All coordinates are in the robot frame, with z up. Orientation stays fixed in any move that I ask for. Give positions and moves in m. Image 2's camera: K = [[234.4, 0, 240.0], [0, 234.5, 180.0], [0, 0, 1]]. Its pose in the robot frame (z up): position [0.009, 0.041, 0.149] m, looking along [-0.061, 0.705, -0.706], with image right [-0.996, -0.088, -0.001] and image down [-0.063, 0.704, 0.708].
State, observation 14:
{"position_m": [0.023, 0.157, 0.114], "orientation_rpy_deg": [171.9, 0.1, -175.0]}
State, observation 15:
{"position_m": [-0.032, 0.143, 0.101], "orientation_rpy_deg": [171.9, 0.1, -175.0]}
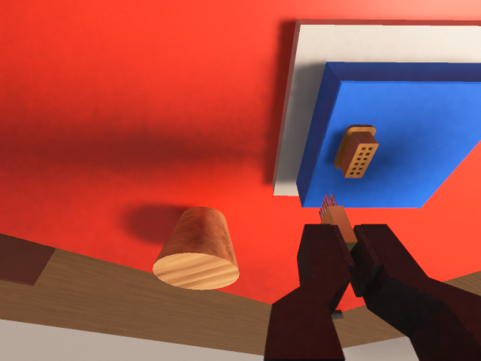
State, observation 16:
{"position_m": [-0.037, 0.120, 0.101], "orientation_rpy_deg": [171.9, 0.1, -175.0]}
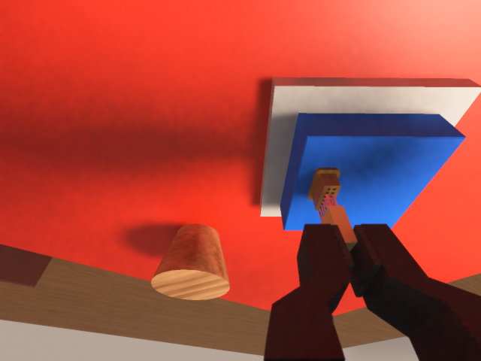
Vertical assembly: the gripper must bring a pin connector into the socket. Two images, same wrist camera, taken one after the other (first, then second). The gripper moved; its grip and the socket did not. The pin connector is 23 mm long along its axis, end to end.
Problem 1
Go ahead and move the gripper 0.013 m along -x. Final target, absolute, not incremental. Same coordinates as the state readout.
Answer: [-0.050, 0.120, 0.101]
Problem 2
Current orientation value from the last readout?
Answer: [171.9, 0.1, -175.0]
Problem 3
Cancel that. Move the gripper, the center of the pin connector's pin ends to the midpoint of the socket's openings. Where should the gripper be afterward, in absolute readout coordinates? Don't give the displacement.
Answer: [-0.039, 0.120, 0.098]
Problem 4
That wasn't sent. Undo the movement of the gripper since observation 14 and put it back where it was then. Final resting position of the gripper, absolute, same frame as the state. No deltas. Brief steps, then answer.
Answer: Now at [-0.037, 0.120, 0.101]
Move by [0.060, 0.037, 0.013]
x: -0.037 + 0.060 = 0.023
y: 0.120 + 0.037 = 0.157
z: 0.101 + 0.013 = 0.114
=> [0.023, 0.157, 0.114]
